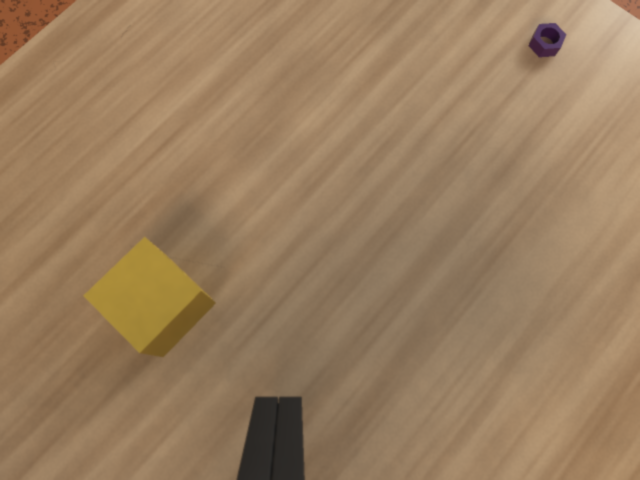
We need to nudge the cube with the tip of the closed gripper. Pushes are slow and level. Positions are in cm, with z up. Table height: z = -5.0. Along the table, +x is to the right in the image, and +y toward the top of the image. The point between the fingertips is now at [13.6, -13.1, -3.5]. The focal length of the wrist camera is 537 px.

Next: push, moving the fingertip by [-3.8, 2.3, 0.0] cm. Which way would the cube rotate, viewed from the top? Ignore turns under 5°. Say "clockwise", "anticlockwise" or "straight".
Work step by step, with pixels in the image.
The push goes from [279, 426] to [137, 333].
In the image, it goes mostly left.
The center of mass is at [154, 299]. Projected to the push's height, it's at [149, 297].
The push's line passes below the center of mass.
Pushing left, below the center of mass, turns it clockwise.
Answer: clockwise

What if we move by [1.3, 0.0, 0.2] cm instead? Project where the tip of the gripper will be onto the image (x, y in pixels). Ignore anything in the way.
[331, 427]
